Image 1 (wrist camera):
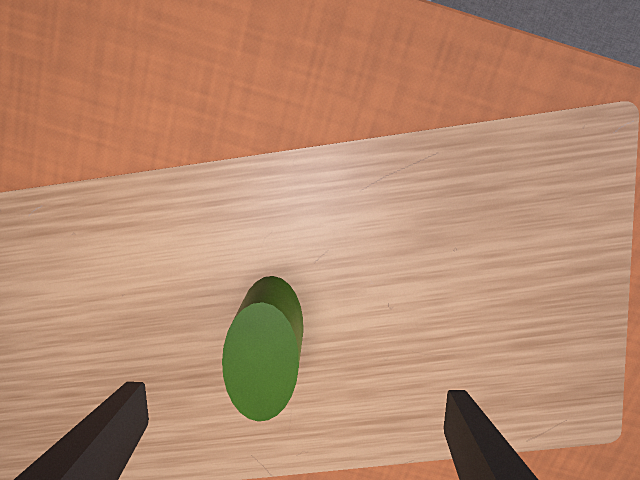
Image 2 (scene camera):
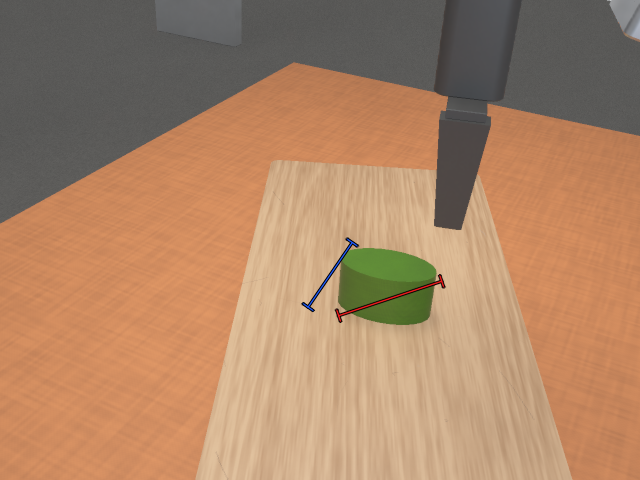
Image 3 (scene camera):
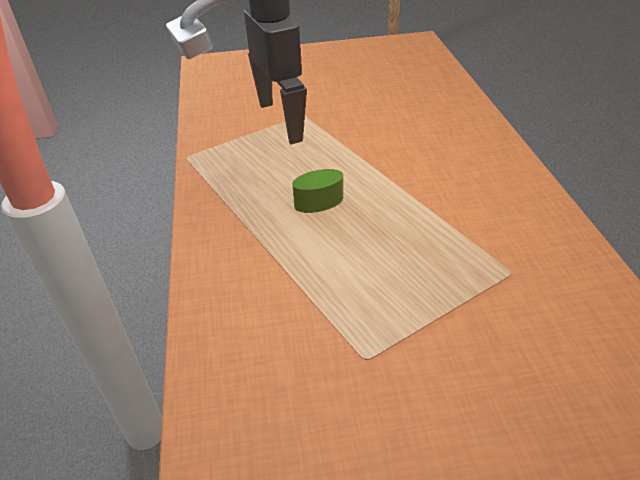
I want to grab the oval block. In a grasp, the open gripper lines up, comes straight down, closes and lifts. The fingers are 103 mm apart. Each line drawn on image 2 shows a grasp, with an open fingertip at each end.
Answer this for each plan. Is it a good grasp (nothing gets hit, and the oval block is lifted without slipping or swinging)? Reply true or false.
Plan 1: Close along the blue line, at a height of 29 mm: false
